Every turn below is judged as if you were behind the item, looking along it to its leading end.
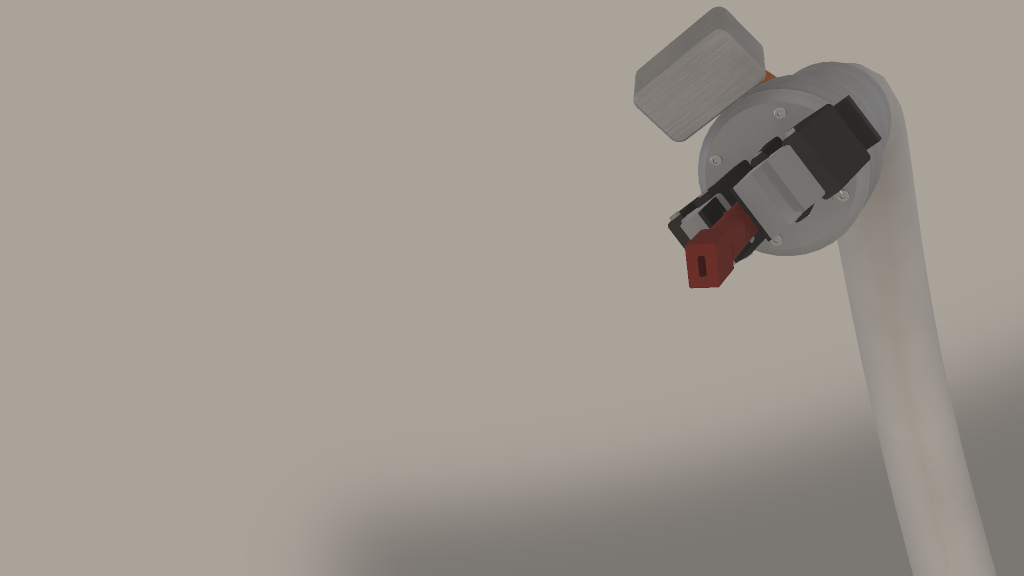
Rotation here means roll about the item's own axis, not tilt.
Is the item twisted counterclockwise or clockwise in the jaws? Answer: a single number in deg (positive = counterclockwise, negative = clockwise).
32
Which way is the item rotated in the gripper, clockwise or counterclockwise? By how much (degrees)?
32° counterclockwise
